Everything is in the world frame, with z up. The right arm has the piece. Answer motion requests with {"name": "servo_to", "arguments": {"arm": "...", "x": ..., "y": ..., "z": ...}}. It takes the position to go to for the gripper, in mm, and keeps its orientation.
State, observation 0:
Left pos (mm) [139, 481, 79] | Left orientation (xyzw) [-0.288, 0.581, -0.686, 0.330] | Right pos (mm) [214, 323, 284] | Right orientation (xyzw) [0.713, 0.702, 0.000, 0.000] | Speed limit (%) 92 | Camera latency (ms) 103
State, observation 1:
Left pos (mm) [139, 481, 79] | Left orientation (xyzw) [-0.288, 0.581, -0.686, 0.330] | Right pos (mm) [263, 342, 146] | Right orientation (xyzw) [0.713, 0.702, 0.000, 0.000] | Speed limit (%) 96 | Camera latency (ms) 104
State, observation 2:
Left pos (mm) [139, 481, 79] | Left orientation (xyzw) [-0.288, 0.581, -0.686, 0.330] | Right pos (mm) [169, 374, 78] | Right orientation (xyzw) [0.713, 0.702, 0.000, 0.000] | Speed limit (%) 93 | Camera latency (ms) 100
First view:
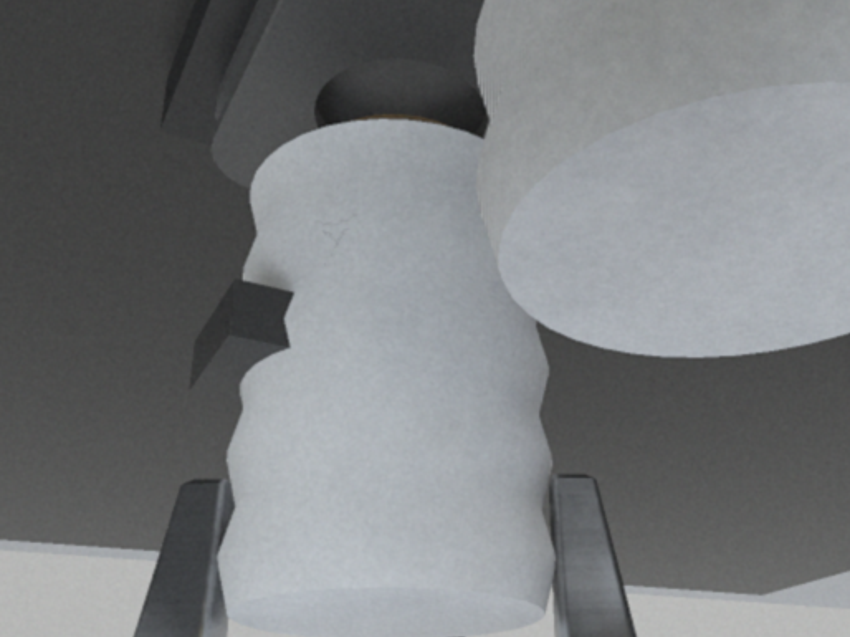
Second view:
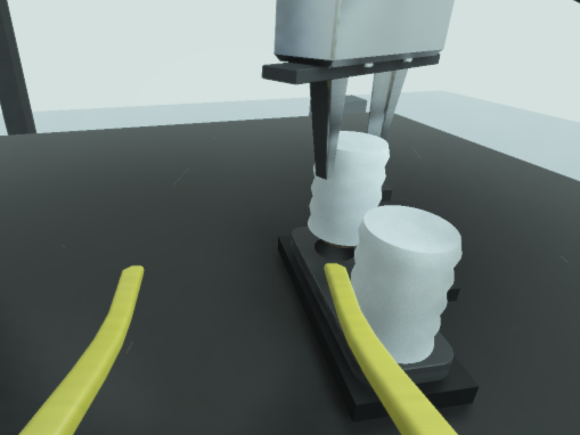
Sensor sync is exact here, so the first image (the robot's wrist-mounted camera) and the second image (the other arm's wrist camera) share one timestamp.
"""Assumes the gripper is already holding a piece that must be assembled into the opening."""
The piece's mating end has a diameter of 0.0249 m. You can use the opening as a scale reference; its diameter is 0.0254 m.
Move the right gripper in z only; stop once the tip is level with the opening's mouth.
{"name": "servo_to", "arguments": {"arm": "right", "x": 169, "y": 374, "z": 68}}
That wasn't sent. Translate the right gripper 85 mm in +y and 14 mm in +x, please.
{"name": "servo_to", "arguments": {"arm": "right", "x": 183, "y": 459, "z": 78}}
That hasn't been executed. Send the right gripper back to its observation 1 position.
{"name": "servo_to", "arguments": {"arm": "right", "x": 263, "y": 342, "z": 146}}
